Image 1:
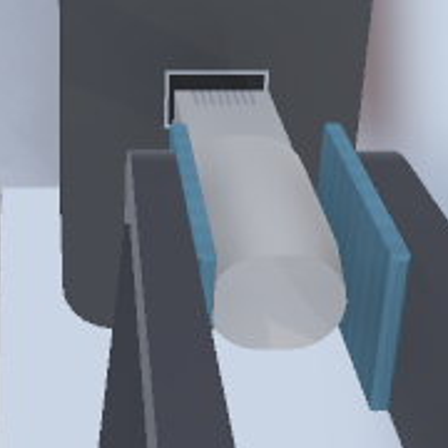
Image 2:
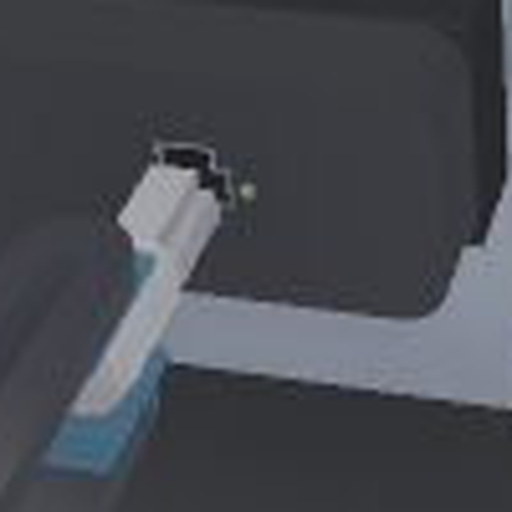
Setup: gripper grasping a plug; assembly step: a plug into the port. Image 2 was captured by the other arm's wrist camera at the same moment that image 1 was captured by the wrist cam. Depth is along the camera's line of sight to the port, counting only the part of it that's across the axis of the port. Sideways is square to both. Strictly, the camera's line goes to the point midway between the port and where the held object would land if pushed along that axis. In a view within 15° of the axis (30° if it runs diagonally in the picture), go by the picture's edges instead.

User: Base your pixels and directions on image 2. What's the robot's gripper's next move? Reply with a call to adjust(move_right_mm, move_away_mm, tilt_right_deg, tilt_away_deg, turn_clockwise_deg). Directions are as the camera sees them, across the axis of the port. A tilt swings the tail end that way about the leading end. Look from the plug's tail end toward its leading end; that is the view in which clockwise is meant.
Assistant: adjust(0.0, -0.1, 0, 0, 0)
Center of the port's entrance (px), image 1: (215, 99)
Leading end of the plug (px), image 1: (219, 113)
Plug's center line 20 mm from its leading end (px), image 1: (248, 206)
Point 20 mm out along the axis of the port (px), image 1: (242, 187)
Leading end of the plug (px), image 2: (179, 200)
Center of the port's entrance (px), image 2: (188, 183)
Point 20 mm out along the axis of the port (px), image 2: (134, 278)
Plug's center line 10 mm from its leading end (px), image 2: (152, 247)
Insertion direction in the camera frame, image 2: [0.22, -0.46, 0.86]
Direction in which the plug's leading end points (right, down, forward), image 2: [0.22, -0.46, 0.86]
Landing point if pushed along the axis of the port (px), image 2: (188, 183)
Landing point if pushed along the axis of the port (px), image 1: (215, 99)
